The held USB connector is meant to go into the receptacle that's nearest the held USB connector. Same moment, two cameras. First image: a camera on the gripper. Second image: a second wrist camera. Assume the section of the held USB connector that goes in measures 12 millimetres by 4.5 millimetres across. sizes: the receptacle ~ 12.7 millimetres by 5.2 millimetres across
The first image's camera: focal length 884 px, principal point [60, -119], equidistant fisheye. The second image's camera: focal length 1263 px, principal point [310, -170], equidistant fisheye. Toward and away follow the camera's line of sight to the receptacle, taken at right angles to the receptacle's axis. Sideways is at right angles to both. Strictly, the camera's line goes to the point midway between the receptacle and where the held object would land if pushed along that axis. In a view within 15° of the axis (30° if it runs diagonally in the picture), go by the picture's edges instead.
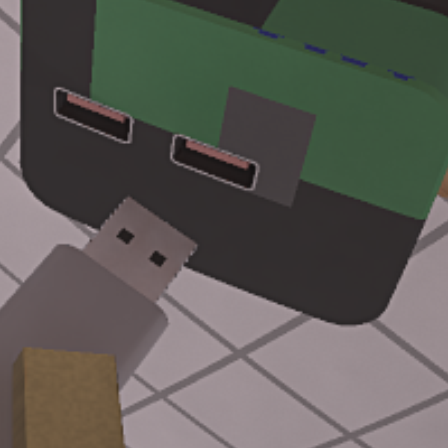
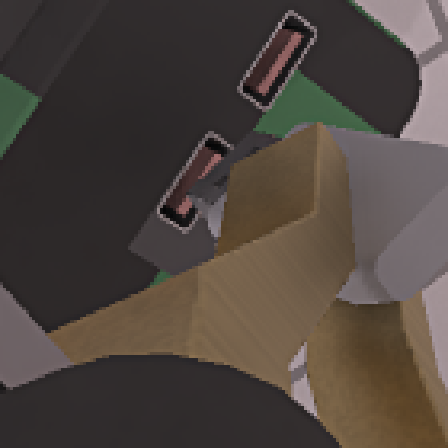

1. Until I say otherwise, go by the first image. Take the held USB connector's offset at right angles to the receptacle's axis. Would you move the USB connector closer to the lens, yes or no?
Yes

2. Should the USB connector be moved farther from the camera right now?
No

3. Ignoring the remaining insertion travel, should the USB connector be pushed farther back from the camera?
No.

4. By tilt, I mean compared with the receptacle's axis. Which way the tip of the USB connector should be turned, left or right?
It should be turned to the left.

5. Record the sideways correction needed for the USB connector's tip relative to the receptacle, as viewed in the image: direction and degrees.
Left, 3°

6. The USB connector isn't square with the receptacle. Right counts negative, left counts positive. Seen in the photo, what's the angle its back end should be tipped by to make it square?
-3°

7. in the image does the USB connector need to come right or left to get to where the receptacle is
right

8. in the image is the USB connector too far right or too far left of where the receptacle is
too far left

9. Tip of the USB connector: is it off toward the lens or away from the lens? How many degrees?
Toward the lens, 6°

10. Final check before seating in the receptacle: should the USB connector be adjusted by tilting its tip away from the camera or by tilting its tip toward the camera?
It should be adjusted by tilting its tip 6° away from the camera.

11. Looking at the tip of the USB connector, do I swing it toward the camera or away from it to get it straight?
Away

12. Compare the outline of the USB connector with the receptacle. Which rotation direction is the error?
Clockwise
